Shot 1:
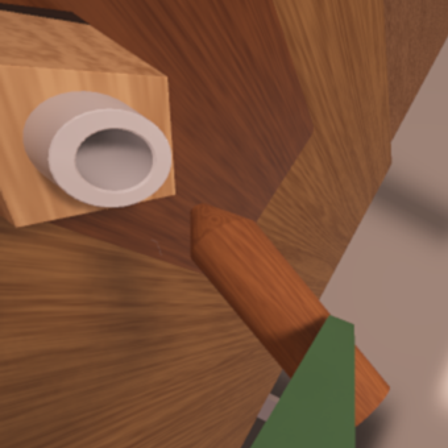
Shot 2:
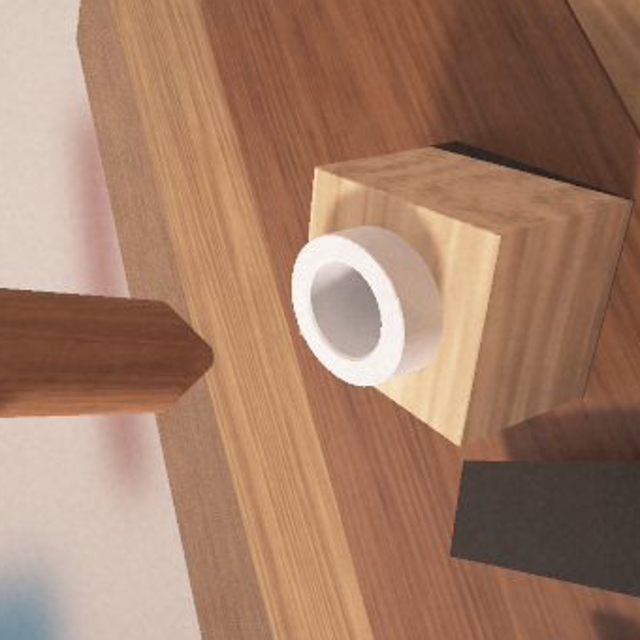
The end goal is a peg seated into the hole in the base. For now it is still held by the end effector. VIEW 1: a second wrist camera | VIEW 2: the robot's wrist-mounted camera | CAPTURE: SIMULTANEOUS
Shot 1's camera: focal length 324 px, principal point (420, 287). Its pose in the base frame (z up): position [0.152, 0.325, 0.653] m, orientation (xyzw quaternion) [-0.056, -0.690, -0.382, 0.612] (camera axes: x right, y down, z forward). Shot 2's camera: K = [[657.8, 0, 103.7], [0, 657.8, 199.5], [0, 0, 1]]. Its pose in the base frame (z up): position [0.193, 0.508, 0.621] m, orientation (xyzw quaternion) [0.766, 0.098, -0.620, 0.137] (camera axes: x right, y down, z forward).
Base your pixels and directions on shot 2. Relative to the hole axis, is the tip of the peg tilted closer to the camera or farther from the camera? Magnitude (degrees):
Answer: 14.0° farther
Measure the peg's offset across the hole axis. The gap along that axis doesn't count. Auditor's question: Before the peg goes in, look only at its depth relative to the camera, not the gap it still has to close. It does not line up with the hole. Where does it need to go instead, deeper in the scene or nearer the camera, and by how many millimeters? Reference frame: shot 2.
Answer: Nearer the camera, 3.5 mm
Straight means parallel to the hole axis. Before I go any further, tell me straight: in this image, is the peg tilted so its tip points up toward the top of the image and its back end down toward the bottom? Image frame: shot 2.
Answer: No
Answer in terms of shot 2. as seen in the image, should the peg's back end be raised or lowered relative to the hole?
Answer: it should be lowered.
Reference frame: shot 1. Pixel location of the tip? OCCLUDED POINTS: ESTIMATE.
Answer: (199, 209)
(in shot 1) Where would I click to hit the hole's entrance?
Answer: (119, 162)
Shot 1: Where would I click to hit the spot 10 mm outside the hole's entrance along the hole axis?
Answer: (136, 174)
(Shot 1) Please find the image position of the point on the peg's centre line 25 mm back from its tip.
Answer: (240, 258)
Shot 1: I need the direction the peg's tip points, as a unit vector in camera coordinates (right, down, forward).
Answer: [-0.63, -0.78, -0.03]
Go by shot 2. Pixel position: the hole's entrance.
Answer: (341, 309)
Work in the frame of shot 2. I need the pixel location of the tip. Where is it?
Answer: (204, 356)
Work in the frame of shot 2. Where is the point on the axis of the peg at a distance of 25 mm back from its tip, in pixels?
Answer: (124, 354)
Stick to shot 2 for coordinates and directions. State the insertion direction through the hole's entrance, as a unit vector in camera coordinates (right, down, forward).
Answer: [0.91, -0.15, 0.38]
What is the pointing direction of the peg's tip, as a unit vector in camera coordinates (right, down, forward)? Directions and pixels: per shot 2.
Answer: [0.85, 0.14, 0.51]
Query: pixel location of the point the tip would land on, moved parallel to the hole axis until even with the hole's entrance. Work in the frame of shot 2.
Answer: (336, 319)
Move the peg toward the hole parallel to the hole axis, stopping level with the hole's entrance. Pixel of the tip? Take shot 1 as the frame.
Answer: (121, 153)
